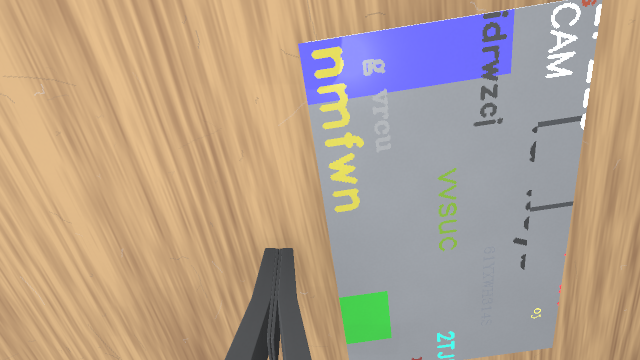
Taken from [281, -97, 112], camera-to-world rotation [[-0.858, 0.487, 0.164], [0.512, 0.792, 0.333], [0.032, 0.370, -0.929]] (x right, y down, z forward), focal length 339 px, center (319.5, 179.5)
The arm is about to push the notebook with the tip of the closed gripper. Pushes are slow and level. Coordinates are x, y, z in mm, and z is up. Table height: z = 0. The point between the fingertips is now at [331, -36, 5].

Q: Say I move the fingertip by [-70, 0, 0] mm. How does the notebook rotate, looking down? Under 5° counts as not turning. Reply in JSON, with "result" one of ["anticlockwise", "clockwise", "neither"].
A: {"result": "clockwise"}

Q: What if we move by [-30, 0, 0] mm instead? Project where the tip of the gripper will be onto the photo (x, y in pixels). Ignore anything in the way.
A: [349, 230]

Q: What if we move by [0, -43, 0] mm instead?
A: [210, 177]
